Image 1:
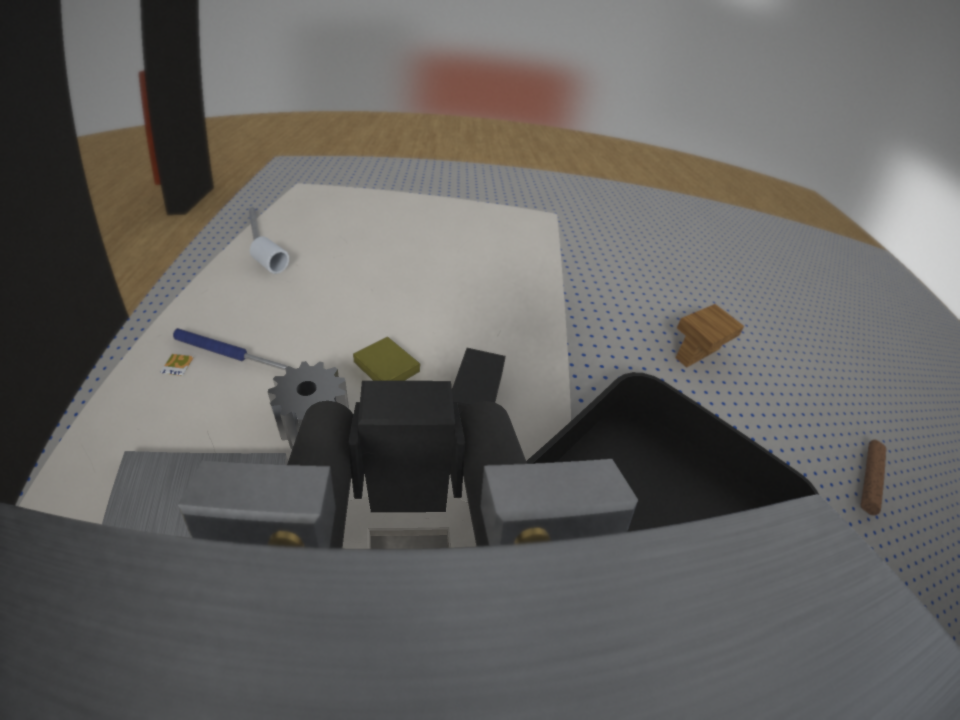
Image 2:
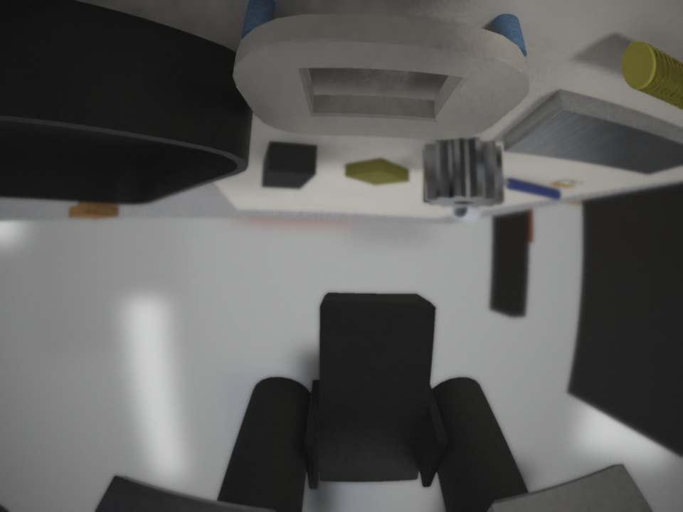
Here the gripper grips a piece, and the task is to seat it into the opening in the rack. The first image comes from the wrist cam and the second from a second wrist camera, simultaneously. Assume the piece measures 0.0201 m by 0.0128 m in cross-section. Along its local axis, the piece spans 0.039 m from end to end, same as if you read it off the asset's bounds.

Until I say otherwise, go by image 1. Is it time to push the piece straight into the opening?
Yes. It's lined up and straight, so push it straight in.
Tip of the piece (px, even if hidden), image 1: [407, 493]
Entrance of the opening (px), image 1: [409, 555]
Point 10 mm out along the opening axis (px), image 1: [408, 543]
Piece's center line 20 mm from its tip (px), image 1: [406, 451]
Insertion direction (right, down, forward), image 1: [-0.12, 0.75, 0.65]
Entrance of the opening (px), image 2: [379, 97]
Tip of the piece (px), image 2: [375, 297]
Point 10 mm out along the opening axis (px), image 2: [379, 144]
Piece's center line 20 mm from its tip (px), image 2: [371, 394]
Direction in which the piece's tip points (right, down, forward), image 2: [0.02, -1.00, 0.00]
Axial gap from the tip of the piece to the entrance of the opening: 38.7 mm
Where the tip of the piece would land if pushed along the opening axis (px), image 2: [378, 100]
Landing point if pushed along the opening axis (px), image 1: [409, 550]
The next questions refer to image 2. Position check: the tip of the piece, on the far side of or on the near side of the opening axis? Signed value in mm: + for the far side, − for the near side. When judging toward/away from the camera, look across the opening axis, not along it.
1.8
